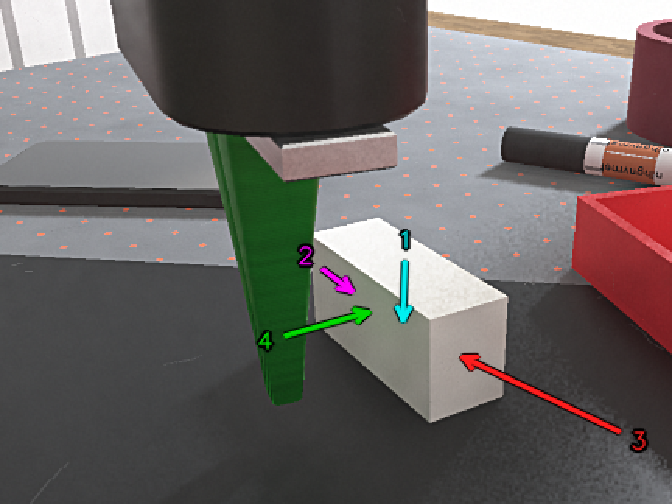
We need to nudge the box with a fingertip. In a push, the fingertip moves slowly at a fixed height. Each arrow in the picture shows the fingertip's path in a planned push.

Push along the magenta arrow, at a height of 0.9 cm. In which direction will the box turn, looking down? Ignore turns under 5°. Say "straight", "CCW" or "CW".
straight

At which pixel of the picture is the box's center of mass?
(401, 311)

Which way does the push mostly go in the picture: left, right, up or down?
right
